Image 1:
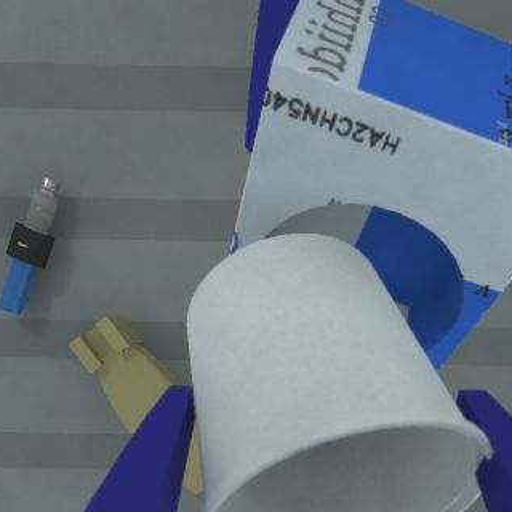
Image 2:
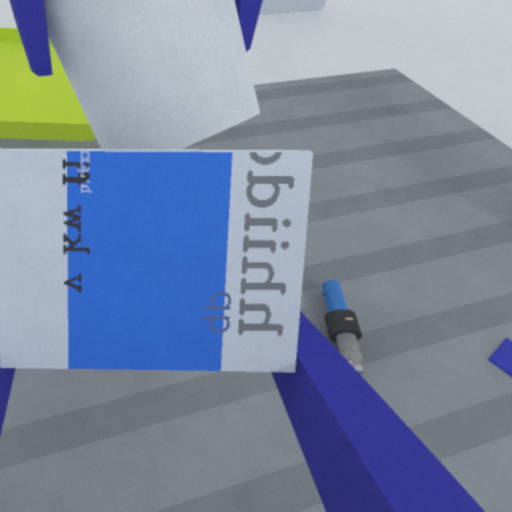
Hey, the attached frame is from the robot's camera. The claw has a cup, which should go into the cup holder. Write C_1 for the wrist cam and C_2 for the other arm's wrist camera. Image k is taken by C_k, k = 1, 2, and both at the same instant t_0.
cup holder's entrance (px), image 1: [353, 296]
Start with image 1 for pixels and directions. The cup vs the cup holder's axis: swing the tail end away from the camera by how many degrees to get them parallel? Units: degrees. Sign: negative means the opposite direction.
5
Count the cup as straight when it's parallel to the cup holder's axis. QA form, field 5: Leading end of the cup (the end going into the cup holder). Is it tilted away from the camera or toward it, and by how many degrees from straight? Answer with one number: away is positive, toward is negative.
5°
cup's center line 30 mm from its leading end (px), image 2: [146, 40]
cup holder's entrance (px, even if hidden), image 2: [136, 176]
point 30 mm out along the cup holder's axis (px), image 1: [334, 398]
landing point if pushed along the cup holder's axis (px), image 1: [293, 288]
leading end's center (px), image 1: [285, 316]
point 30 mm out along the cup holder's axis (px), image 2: [138, 66]
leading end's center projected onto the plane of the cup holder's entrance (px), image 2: [182, 178]
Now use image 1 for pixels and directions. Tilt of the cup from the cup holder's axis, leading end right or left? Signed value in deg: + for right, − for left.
-24
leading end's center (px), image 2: [183, 145]
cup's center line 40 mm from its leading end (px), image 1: [334, 464]
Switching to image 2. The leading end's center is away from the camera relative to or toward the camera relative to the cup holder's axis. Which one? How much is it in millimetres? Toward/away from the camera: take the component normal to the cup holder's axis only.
away, 5 mm
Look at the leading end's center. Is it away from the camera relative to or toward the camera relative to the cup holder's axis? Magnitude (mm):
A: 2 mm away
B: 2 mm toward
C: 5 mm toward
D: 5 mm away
D
